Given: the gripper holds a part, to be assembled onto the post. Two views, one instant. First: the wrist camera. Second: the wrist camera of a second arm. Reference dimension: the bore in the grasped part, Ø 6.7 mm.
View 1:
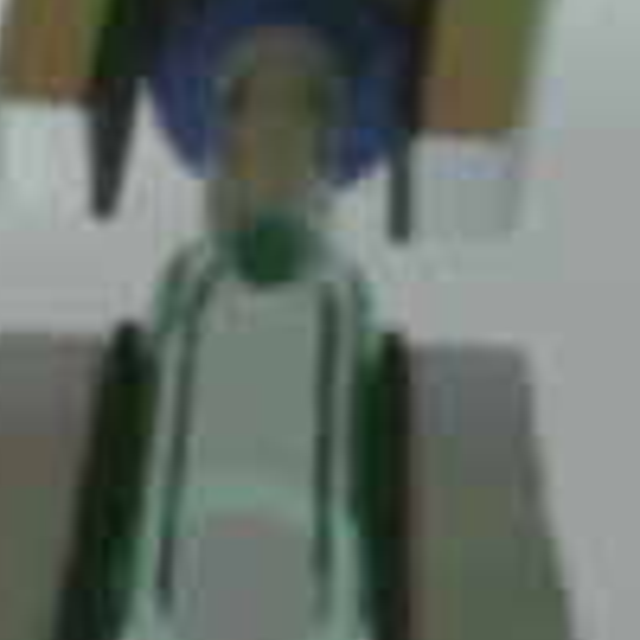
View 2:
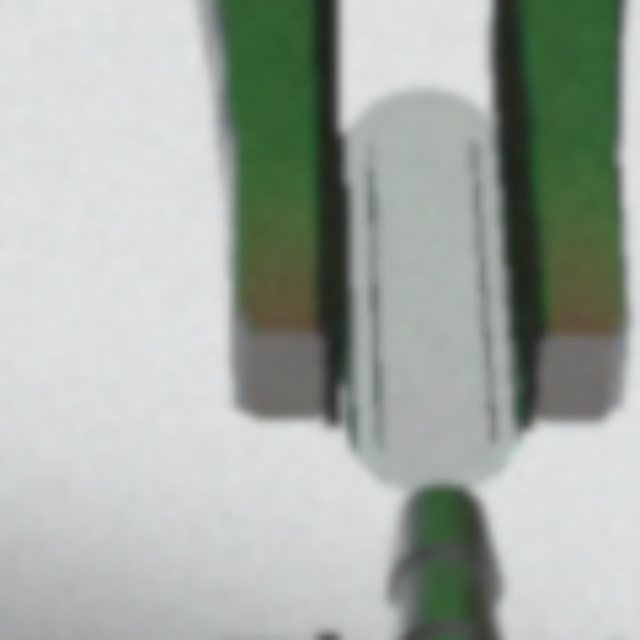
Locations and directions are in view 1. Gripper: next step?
It's lined up and straight, so guide it straight on.
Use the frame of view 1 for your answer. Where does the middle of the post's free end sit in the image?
(264, 259)
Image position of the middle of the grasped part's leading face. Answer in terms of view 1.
(262, 319)
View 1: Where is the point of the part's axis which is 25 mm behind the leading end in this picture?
(243, 572)
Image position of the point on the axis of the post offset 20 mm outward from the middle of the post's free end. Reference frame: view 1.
(249, 441)
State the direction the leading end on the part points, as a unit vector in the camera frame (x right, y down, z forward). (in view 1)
[0.03, -0.38, 0.93]
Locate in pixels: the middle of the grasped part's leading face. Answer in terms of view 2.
(435, 429)
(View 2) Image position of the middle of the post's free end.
(441, 517)
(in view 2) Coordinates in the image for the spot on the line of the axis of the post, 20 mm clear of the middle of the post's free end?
(432, 294)
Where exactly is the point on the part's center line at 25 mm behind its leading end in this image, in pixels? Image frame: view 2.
(422, 169)
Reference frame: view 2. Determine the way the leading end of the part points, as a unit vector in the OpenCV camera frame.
[0.04, 0.67, -0.74]
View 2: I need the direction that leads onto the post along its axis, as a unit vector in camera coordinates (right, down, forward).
[0.04, 0.67, -0.74]
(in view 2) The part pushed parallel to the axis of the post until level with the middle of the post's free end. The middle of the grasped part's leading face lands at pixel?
(439, 515)
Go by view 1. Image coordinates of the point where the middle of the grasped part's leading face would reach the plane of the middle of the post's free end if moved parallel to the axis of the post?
(267, 257)
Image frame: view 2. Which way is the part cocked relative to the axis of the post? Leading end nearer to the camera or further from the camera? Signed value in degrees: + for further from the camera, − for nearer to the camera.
0
